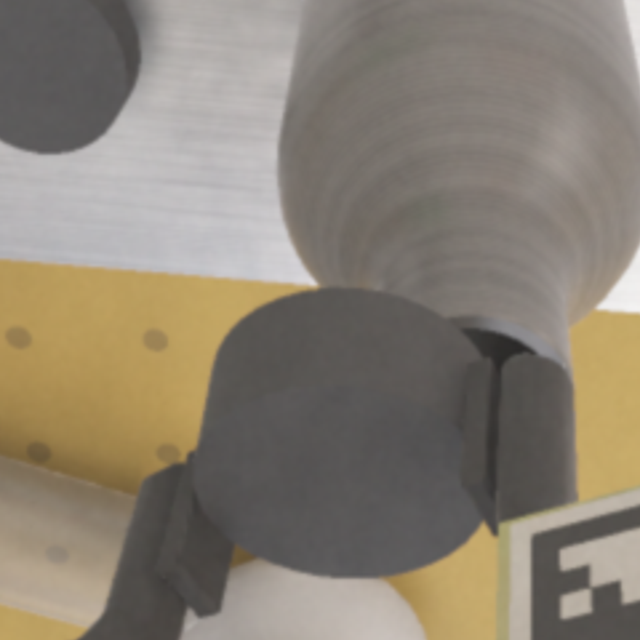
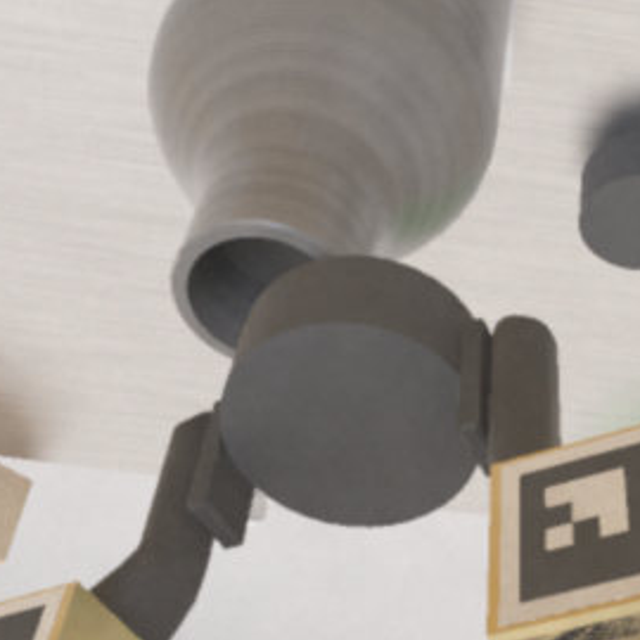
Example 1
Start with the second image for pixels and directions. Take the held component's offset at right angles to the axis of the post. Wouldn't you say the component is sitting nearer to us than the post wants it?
No
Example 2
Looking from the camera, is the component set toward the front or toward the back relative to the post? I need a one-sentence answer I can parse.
It is set toward the back.
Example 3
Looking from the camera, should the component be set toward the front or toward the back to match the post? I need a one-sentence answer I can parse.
It should be set toward the front.
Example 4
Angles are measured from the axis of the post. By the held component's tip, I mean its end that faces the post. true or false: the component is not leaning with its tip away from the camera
false
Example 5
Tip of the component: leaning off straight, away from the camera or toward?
Away
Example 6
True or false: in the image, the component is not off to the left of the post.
True
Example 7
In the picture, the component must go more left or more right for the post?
More left
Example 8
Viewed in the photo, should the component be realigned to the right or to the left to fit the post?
Left
